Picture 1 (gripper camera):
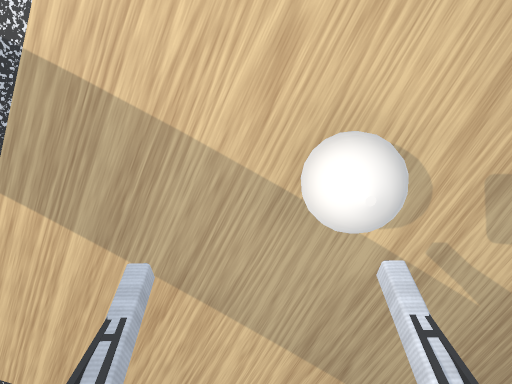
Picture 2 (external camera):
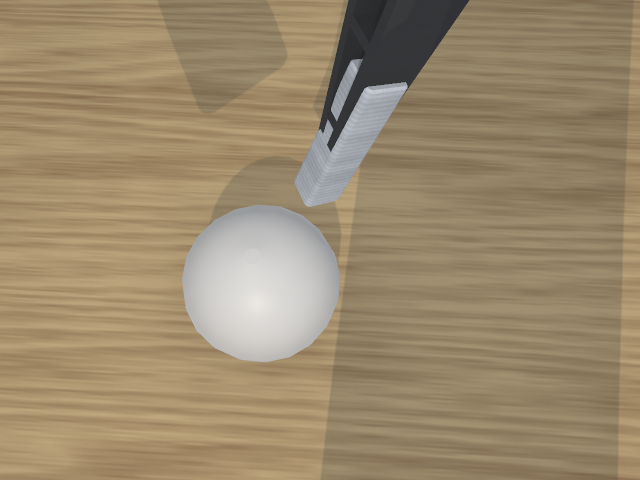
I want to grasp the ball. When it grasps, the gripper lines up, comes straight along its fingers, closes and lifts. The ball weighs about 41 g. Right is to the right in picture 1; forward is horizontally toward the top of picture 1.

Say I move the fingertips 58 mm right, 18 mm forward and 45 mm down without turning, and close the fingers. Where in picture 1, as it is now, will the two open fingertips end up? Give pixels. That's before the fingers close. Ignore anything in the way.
[289, 189] and [460, 187]

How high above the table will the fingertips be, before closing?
22 mm

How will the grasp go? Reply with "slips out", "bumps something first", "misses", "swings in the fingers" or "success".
success

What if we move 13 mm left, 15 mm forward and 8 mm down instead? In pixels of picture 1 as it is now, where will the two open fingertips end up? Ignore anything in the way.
[123, 227] and [343, 225]

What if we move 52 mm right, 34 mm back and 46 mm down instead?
[275, 273] and [428, 272]

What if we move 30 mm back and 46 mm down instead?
[184, 267] and [339, 265]

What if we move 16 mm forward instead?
[147, 235] and [384, 232]

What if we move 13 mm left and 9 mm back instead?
[123, 289] and [343, 287]

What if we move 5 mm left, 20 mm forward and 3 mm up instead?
[129, 229] and [375, 226]

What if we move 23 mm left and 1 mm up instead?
[93, 272] and [321, 269]

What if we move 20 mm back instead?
[158, 311] and [371, 309]
